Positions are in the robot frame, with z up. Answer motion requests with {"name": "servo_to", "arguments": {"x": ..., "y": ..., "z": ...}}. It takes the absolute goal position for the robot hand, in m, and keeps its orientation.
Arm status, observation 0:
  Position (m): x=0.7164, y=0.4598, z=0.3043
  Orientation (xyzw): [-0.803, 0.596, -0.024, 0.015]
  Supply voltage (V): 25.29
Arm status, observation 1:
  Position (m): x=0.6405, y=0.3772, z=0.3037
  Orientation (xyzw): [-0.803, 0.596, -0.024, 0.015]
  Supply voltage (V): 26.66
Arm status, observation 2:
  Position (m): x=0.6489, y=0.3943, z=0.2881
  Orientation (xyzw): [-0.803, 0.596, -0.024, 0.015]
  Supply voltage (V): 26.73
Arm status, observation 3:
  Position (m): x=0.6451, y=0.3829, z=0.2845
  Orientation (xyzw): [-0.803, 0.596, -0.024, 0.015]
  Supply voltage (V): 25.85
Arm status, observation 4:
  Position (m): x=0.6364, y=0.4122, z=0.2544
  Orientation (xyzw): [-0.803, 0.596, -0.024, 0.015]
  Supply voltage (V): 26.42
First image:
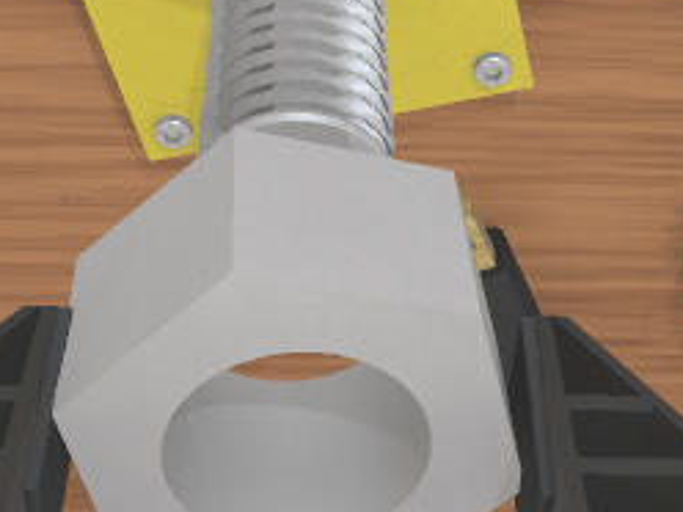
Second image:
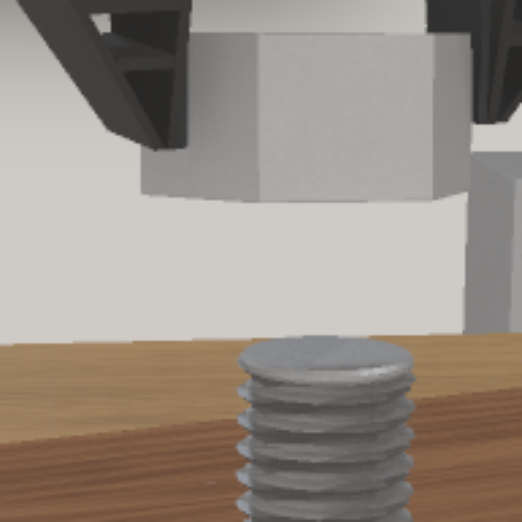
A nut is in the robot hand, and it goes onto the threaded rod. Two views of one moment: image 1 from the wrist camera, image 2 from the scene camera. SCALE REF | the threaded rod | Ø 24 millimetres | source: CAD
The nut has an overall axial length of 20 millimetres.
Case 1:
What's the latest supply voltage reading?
26.42 V
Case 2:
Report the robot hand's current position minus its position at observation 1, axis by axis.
x=-0.0041, y=0.0350, z=-0.0493
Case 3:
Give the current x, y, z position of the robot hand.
x=0.6364, y=0.4122, z=0.2544
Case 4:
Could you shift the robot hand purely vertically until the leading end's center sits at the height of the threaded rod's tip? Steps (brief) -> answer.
Now at x=0.6364, y=0.4122, z=0.2544
Move by x=0.0000, y=0.0000, z=-0.0202
x: 0.6364 + 0.0000 = 0.6364
y: 0.4122 + 0.0000 = 0.4122
z: 0.2544 - 0.0202 = 0.2342
Answer: {"name": "servo_to", "arguments": {"x": 0.6364, "y": 0.4122, "z": 0.2342}}
